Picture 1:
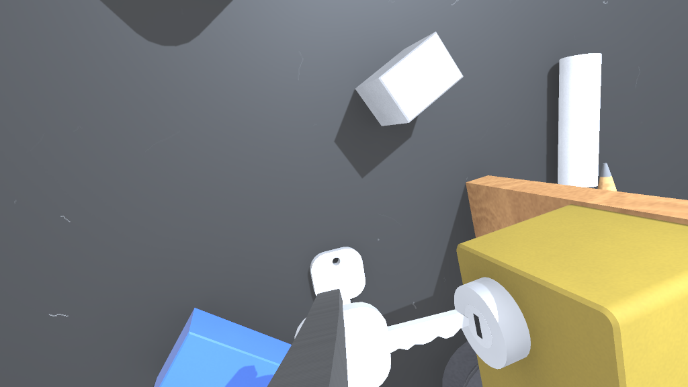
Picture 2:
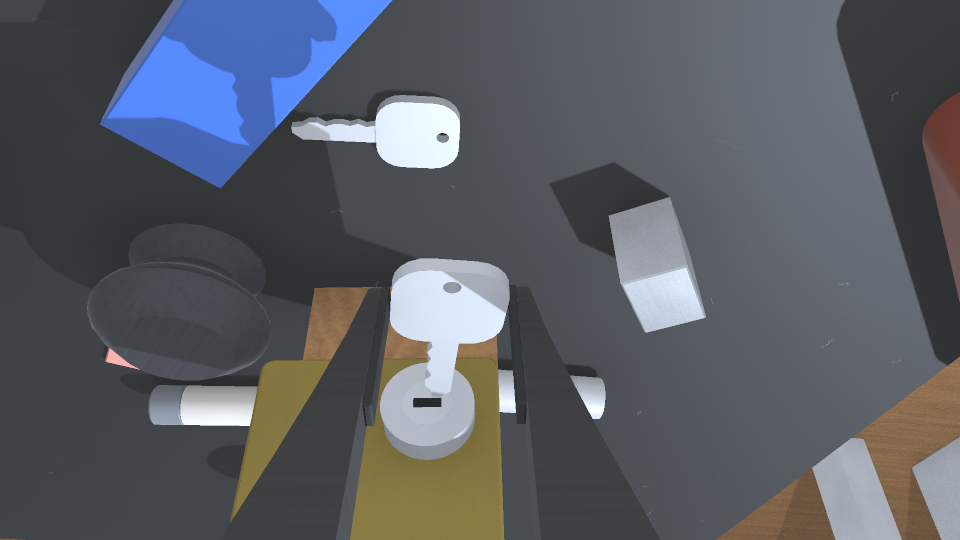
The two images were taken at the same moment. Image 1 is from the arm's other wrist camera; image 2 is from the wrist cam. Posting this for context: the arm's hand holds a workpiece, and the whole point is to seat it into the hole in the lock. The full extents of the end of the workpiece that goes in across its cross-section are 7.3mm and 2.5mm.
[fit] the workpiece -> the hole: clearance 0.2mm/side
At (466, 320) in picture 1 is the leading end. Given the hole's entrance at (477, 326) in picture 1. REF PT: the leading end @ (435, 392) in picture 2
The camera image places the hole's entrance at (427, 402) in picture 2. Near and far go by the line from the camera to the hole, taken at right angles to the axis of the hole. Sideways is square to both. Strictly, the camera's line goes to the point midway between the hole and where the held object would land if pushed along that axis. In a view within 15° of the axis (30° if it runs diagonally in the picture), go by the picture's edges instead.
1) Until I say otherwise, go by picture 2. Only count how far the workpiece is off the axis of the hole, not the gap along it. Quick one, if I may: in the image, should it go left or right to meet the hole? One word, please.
left

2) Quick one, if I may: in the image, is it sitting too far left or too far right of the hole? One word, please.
right

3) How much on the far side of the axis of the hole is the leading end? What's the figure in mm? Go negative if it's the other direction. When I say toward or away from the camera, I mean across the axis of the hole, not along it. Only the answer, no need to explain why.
+1.2

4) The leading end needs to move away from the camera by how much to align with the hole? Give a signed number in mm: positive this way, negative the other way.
-1.2

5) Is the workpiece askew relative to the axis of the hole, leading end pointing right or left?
left

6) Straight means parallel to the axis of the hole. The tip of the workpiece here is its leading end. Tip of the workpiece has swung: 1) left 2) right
1
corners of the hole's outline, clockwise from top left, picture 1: (473, 312), (478, 316), (482, 339), (477, 335)
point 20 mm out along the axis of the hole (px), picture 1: (419, 350)
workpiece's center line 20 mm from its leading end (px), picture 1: (406, 335)
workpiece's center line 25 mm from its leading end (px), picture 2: (443, 339)
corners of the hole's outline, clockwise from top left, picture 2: (413, 398), (441, 397), (441, 407), (412, 407)
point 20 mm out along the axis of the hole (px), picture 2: (422, 362)
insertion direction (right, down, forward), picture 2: [0.00, 0.64, 0.77]
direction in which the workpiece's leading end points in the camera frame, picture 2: [-0.12, 0.64, 0.75]
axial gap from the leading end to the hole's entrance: 2.5 mm
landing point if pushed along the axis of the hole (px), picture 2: (436, 397)
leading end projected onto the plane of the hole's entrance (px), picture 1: (473, 317)

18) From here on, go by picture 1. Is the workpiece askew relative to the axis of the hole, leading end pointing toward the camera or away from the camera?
away

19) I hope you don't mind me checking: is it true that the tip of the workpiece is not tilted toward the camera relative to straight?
Yes
